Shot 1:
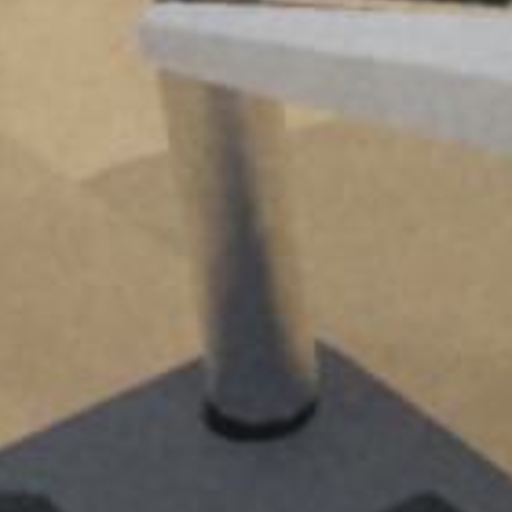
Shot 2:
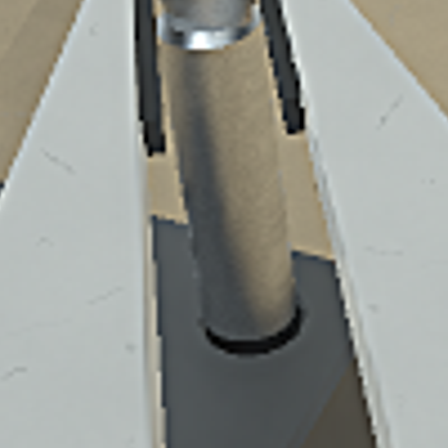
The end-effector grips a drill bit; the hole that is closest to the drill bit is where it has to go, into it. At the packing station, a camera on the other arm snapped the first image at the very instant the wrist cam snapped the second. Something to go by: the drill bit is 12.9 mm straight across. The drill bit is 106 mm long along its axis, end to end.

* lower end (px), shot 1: (266, 398)
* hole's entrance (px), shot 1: (258, 406)
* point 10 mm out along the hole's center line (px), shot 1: (248, 338)
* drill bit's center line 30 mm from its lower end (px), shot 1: (233, 176)
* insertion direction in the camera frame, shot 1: [0.07, 0.76, 0.65]
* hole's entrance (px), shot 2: (253, 316)
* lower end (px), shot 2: (250, 313)
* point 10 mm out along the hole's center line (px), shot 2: (244, 259)
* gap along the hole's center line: 1.7 mm
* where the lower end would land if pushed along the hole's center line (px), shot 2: (252, 323)
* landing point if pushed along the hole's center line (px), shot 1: (267, 409)

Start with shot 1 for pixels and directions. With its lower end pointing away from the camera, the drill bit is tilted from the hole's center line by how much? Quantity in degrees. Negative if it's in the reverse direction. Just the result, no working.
0

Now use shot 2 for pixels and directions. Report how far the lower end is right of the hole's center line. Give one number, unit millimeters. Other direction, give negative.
-0.3
